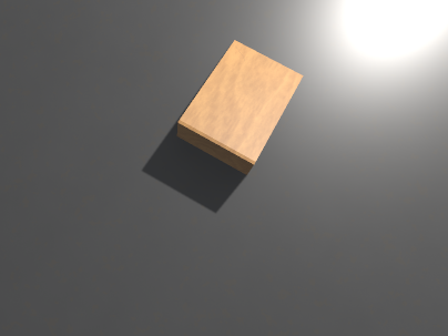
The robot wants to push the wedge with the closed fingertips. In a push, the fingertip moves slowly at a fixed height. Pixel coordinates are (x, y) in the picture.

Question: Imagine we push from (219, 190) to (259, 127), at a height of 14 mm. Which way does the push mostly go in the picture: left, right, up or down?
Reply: up

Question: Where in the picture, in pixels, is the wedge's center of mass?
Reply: (234, 114)

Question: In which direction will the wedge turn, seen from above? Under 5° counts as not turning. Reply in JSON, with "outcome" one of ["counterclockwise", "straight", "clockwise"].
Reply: {"outcome": "counterclockwise"}
